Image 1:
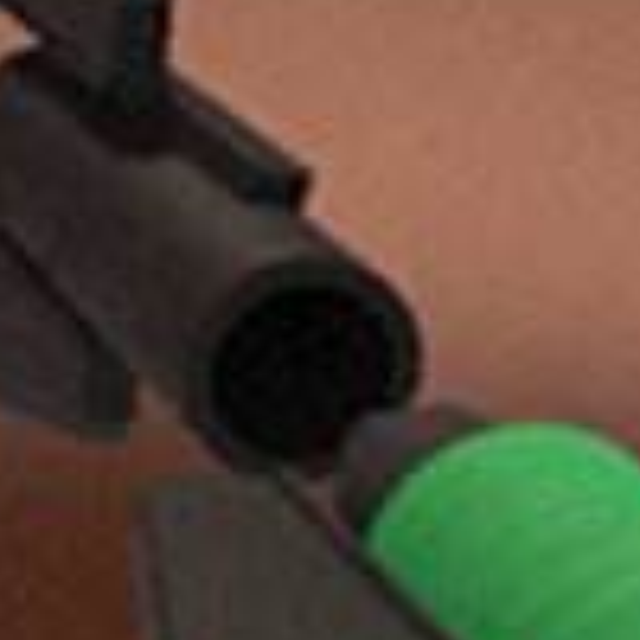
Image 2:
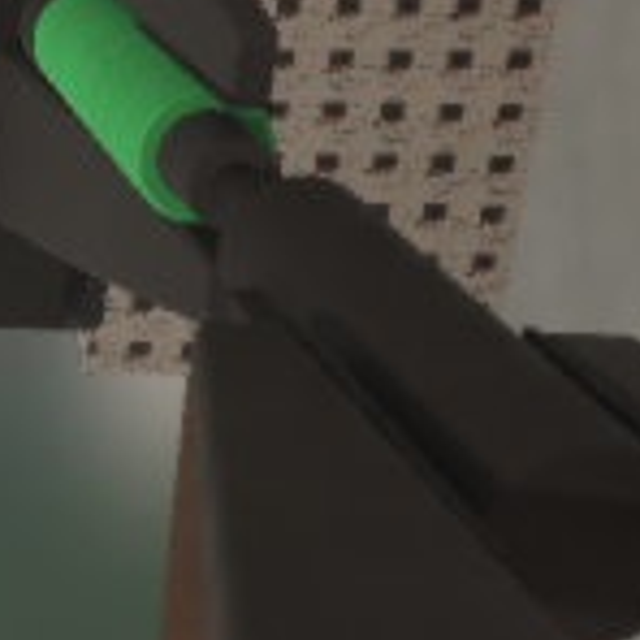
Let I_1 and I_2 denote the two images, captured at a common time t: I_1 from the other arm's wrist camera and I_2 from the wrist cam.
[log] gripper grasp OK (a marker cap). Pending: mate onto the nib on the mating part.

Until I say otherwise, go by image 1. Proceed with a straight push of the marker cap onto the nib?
Yes. It's lined up and straight, so push it straight on.
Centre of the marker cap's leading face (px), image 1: (302, 372)
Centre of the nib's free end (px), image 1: (375, 441)
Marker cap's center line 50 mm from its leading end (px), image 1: (72, 157)
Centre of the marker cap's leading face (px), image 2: (295, 249)
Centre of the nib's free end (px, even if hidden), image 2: (257, 209)
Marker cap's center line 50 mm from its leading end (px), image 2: (536, 497)
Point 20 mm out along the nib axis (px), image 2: (327, 281)
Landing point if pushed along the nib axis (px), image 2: (257, 209)
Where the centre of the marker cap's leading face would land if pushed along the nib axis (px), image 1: (375, 441)
